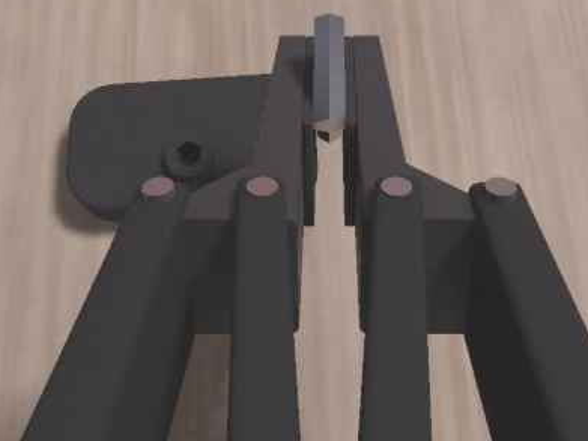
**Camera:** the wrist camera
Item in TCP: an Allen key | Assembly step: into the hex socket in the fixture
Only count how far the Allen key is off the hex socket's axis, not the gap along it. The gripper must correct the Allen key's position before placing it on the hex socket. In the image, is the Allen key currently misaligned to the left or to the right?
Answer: To the right

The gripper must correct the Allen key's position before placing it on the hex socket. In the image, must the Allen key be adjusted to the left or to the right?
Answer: To the left
